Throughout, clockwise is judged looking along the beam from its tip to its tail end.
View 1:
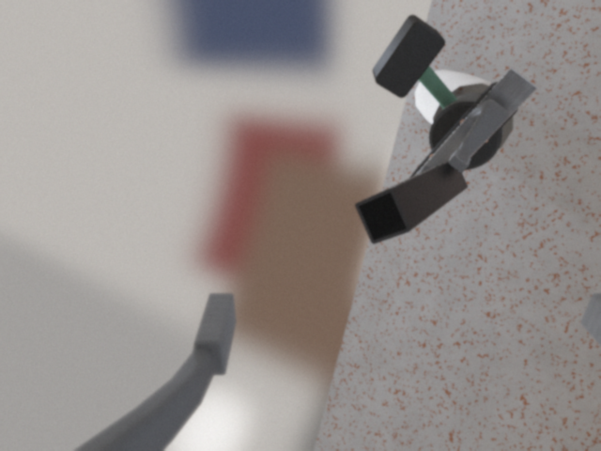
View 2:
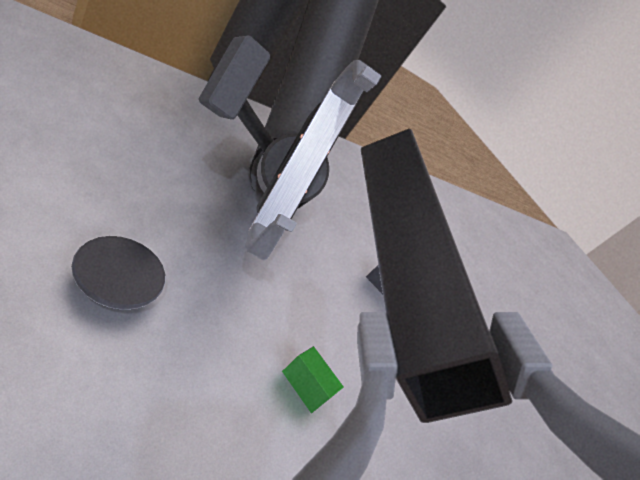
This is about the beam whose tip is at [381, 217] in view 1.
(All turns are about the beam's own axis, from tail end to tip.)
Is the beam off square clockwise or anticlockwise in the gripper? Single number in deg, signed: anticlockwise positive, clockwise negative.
-23.9
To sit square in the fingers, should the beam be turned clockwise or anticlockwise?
Anticlockwise
